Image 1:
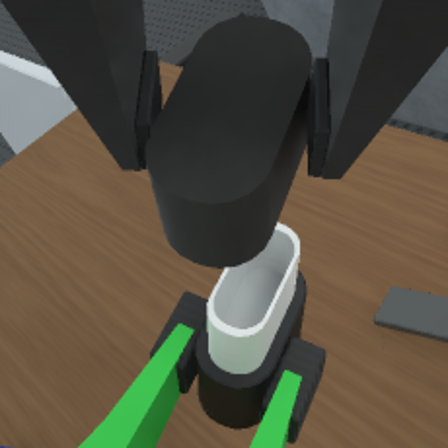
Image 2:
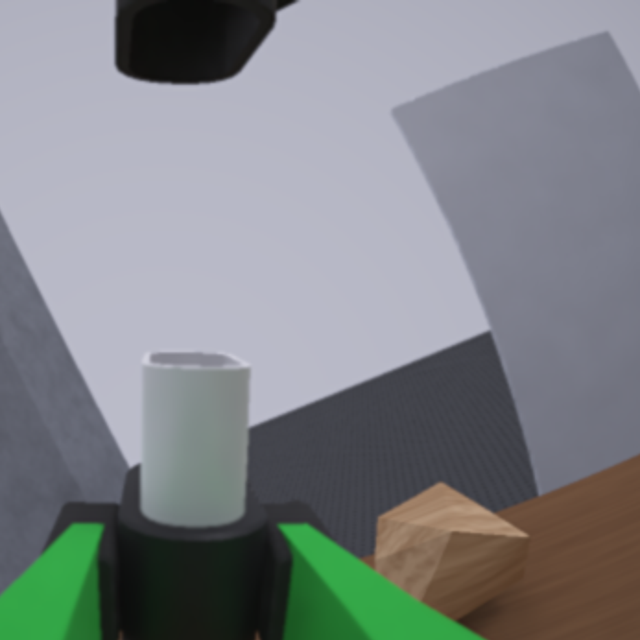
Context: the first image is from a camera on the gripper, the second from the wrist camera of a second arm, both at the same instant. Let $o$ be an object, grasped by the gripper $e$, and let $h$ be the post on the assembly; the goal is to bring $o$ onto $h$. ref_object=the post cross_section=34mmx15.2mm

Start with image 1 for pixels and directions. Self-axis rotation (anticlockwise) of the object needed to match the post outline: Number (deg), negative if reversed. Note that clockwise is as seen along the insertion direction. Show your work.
Across its leading end, its midline runs from (187, 160) to (289, 191)
Matched to the post, that would run from (188, 157) to (288, 194)
So it's rolled about 4° anticlockwise
Answer: -4
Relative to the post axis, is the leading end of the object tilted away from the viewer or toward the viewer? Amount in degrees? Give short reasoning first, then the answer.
Leading end at (237, 175)
20 mm back along its center line: (232, 115)
If it were straight, that would be at (238, 105)
The difference has a component of 9.3 px toward the viewer
At about 4.24 px/mm, that's 9.3 / 4.24 = 2.2 mm
Its back end leans asin(2.2 / 20) = 6° that way, so its leading end points away from the viewer
Answer: 6° away
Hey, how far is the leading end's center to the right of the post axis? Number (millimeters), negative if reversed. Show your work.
Leading end at (237, 175), post at (255, 275)
Gap along the axis ≈ 48.4 mm
Pushed straight on, it lands at (235, 298)
Its miss has a component of 18.6 px to the left
Scale that way ≈ 4.08 px/mm
Offset = 18.6 / 4.08 = 4.6 mm
Answer: -4.6
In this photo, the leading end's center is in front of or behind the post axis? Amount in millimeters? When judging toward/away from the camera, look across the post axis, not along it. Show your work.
Image 1: leading end at (237, 175), post at (255, 275)
Image 2: leading end at (186, 47), post at (191, 358)
Let g be the gap along the axis, d the offset away from image 1's camera, and s the offset to the right in image 1
s ≈ -4.6 mm
In image 1 it looks 18.9 mm out along the axis: 0.51 g + 0.86 d + 0.02 s = 18.9
In image 2 it looks 47.7 mm out along the axis: 1.0 g + 0.06 d + 0.03 s = 47.7
Solving: g = 48.2 mm, d = -6.5 mm
Answer: 6.5 mm in front
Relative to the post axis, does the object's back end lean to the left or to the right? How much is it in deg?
3° left
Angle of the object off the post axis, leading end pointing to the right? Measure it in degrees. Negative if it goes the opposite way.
3
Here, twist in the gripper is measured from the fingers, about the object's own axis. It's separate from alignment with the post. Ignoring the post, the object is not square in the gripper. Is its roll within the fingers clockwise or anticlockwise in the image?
Clockwise
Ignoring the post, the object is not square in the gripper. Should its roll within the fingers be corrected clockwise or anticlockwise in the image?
Anticlockwise
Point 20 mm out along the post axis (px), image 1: (257, 230)
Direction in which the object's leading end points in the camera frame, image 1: [0.04, 0.57, 0.82]
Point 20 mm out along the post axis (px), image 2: (193, 231)
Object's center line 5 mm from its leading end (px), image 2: (186, 19)
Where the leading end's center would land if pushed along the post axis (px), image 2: (183, 361)
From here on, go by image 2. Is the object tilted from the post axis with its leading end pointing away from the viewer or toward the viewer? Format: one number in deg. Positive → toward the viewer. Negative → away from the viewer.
-7
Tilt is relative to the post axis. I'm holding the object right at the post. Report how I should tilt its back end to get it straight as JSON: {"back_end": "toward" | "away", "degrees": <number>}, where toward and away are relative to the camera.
{"back_end": "away", "degrees": 7}
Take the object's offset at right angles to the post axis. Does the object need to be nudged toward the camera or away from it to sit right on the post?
Away from it
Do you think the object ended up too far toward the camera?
Yes
